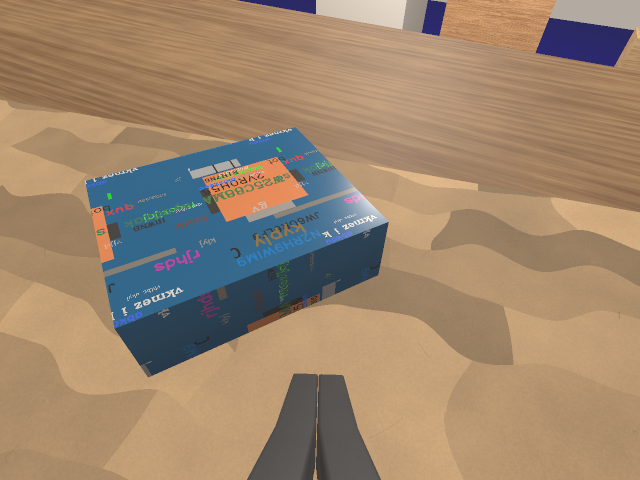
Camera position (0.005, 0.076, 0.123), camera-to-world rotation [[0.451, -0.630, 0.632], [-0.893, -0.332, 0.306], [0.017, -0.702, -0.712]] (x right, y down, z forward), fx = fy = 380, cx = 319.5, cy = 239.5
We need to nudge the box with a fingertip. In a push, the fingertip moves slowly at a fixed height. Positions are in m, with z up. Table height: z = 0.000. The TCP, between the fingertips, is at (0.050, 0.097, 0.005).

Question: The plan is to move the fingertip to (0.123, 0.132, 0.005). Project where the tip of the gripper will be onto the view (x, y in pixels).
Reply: (322, 218)

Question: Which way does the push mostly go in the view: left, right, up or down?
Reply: up

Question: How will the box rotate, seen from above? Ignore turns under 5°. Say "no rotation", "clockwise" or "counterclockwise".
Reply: counterclockwise

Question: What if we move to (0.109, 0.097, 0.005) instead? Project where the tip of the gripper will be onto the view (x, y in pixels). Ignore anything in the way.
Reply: (382, 265)

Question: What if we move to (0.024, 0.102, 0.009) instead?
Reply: (257, 462)
